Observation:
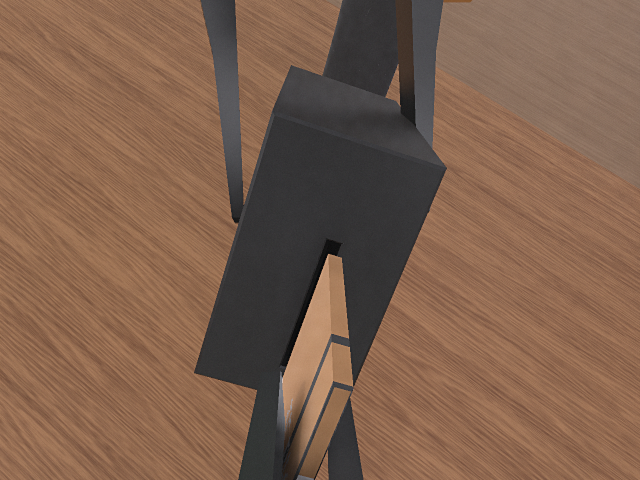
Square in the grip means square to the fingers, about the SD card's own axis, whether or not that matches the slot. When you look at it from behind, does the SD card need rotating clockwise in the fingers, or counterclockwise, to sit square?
counterclockwise
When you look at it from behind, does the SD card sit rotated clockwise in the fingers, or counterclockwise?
clockwise
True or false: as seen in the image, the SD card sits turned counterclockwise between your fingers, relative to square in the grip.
False
